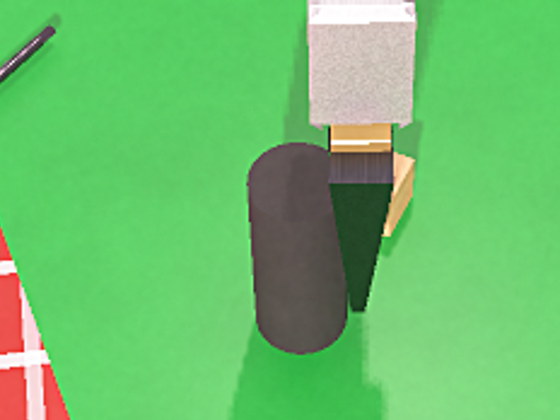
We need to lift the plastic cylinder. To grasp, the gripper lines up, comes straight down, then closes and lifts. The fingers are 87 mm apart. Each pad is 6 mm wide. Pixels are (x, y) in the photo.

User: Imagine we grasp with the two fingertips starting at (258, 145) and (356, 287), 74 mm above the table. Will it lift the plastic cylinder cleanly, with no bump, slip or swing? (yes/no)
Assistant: yes
